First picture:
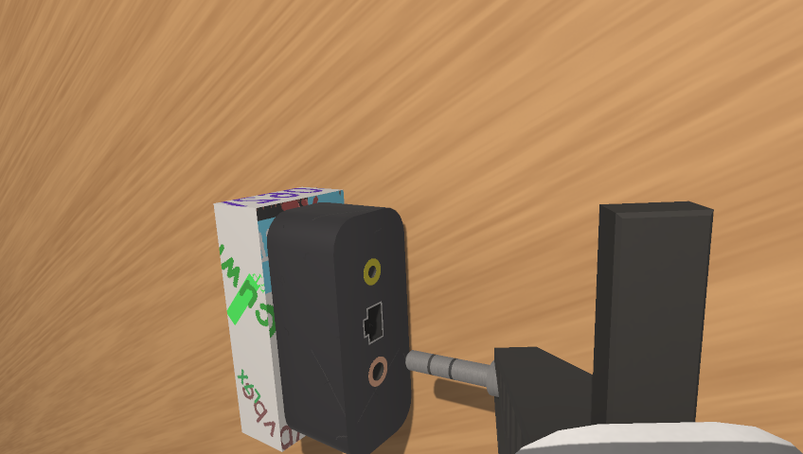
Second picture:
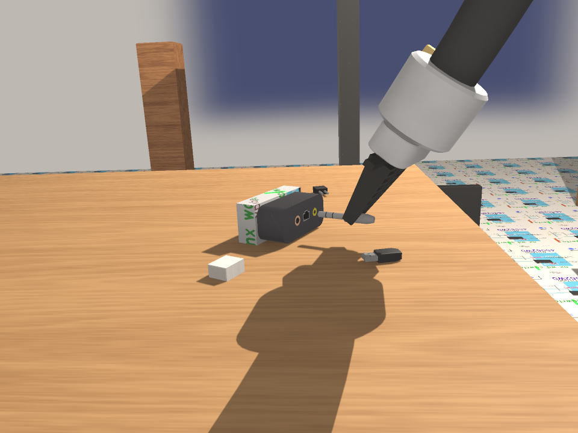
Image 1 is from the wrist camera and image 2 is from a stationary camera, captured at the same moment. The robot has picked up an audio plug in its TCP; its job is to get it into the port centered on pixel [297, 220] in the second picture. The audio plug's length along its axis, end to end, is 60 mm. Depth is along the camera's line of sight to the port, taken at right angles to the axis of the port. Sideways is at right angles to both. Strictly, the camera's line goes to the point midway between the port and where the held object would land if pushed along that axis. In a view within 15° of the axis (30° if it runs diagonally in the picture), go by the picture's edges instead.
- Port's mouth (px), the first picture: (378, 371)
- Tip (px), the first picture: (409, 359)
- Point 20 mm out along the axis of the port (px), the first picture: (425, 386)
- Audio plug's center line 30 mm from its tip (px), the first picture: (494, 377)
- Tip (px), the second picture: (318, 213)
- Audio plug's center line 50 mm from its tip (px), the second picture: (364, 218)
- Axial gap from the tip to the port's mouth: 19 mm
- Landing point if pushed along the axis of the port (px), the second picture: (303, 211)
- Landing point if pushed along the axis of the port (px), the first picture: (364, 346)
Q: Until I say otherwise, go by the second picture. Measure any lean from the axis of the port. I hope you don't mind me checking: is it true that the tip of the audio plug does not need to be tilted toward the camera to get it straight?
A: Yes
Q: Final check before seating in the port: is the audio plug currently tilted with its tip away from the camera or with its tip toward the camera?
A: It is tilted with its tip 3.8° toward the camera.
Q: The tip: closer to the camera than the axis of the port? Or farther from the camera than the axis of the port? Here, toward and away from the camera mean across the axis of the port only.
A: Farther
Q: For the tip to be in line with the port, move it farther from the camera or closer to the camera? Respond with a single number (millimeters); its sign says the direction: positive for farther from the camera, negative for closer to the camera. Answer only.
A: -9
